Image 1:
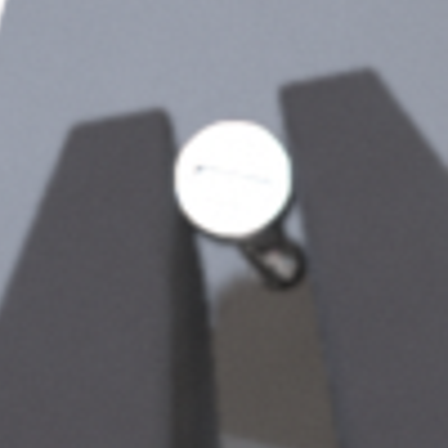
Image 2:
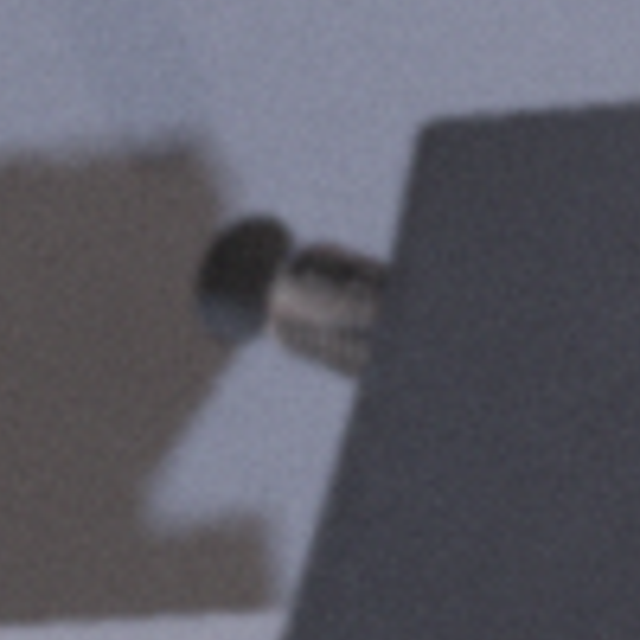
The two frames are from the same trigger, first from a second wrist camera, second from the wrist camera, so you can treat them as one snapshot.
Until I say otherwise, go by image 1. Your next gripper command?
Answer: Shift the held bolt 1 mm right. Then slide it straight in.
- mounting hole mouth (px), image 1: [280, 263]
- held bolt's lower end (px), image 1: [271, 259]
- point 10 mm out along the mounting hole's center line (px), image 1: [272, 237]
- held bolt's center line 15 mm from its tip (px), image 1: [252, 219]
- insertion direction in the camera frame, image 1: [0.16, 0.30, 0.94]
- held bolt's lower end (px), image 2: [309, 298]
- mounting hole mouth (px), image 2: [248, 279]
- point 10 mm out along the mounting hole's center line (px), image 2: [457, 369]
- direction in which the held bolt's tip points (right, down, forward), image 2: [-0.66, -0.22, 0.72]
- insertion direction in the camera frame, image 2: [-0.66, -0.25, 0.71]
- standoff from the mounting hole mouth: 3 mm
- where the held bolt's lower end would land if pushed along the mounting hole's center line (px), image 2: [239, 268]
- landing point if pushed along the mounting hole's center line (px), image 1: [274, 268]
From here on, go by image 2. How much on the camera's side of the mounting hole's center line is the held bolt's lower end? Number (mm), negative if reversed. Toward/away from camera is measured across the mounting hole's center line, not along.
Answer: 1
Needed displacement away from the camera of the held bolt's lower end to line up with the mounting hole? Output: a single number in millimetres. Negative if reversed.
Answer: 1
